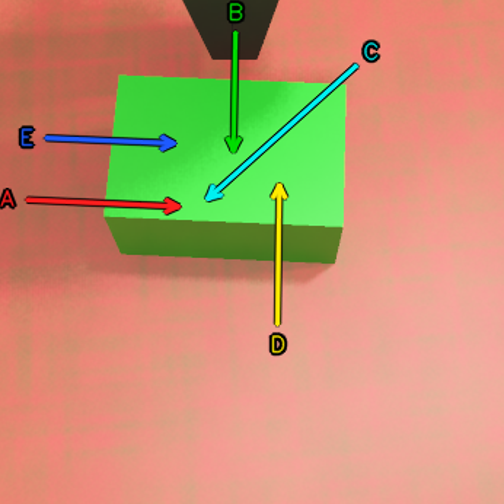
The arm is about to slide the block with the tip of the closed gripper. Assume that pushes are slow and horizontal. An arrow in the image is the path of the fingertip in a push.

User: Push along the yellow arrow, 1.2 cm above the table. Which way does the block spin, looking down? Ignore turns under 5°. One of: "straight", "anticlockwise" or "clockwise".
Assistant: anticlockwise
